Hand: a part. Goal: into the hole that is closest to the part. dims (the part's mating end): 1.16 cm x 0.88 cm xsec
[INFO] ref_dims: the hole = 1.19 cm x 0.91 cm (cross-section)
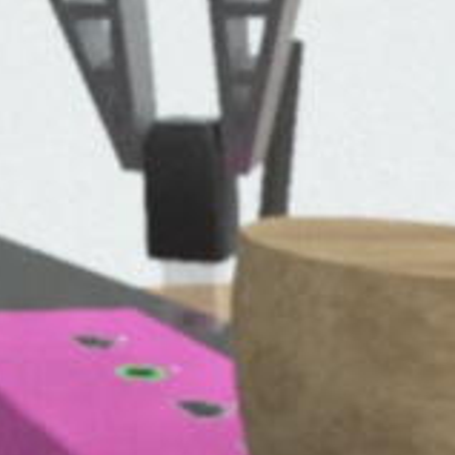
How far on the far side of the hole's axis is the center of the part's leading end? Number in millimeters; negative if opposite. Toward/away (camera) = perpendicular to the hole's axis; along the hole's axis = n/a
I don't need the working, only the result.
2.6

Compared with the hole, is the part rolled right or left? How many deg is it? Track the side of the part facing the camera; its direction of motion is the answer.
right, 42 deg

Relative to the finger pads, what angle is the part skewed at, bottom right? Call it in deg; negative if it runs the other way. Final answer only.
0

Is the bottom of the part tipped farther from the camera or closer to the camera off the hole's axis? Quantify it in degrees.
farther, 4 deg

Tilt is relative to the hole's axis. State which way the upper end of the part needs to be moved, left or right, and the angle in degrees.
Right, 6 degrees

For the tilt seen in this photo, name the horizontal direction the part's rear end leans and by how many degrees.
Left, 6°
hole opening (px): (199, 409)
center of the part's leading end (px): (195, 325)
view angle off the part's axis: 73 deg
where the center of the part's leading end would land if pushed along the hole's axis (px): (189, 404)
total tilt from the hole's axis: 8 deg
